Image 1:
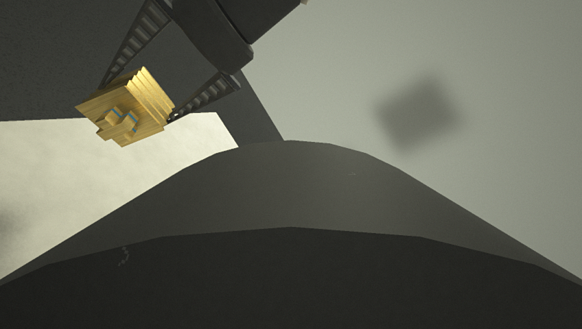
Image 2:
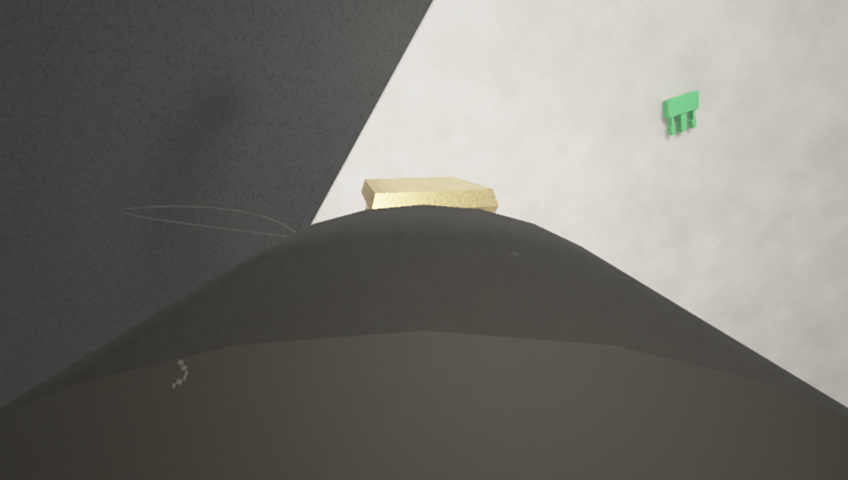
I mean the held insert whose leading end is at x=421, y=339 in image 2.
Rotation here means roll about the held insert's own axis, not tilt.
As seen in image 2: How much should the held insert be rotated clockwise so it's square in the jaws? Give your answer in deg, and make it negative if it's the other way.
15
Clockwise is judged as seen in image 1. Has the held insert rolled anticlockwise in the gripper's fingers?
no
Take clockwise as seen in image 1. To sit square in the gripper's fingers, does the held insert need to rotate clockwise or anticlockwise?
anticlockwise
